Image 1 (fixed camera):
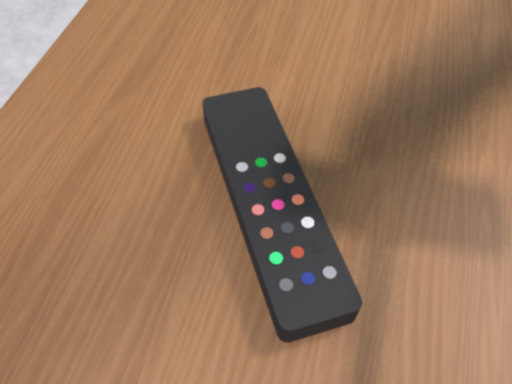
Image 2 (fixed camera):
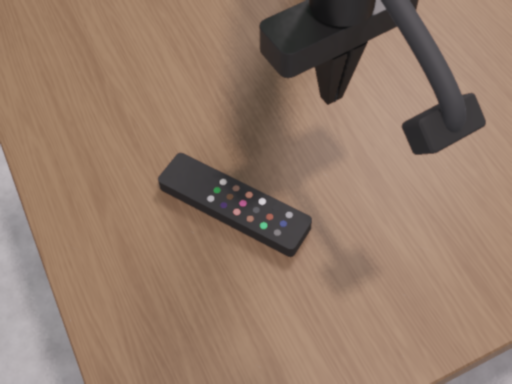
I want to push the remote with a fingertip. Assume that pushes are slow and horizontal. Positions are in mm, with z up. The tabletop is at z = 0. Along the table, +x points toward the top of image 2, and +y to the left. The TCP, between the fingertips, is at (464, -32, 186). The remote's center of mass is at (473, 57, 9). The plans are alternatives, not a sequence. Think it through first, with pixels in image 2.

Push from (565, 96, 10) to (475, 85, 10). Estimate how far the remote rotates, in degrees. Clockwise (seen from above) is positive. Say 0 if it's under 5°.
Center of mass: (233, 202)
Path: (200, 132) to (206, 200)
Looking along the push, its line passes 28 mm right of the center of mass.
Pushing on the right turns it counterclockwise.
Answer: -28

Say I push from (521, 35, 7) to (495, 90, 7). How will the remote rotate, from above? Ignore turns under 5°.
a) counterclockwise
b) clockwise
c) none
Center of mass: (233, 202)
Path: (254, 165) to (203, 186)
Looking along the push, its line passes 35 mm right of the center of mass.
Pushing on the right turns it counterclockwise.
Answer: a

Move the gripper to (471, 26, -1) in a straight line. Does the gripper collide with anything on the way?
Path of the gripper's tip: (331, 97) to (262, 209)
Height above the table: 186 mm to -1 mm
After 177 mm, a finger hits the remote at (269, 204).
Answer: Yes.

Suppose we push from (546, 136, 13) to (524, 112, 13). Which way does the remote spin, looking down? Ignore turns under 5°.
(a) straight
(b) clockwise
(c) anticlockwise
Center of mass: (233, 202)
Path: (162, 145) to (183, 161)
The line of the push goes through the center of mass.
That leaves almost no lever to turn it.
Answer: a

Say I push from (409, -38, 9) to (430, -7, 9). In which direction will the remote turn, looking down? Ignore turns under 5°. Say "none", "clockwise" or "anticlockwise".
Center of mass: (233, 202)
Path: (327, 255) to (295, 237)
The line of the push goes through the center of mass.
That leaves almost no lever to turn it.
Answer: none

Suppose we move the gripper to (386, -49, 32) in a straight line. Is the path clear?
Path of the gripper's tip: (331, 97) to (341, 267)
Height above the table: 186 mm to 32 mm
Nothing is in the way.
Answer: Yes.

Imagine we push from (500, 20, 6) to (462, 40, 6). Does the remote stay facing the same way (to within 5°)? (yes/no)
Center of mass: (233, 202)
Path: (268, 182) to (249, 212)
Looking along the push, its line passes 19 mm left of the center of mass.
Pushing on the left turns it clockwise.
Answer: no

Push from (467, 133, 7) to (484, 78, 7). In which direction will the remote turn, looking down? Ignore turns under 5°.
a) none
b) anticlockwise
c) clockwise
Center of mass: (233, 202)
Path: (161, 209) to (213, 195)
Looking along the push, its line passes 17 mm left of the center of mass.
Pushing on the left turns it clockwise.
Answer: c
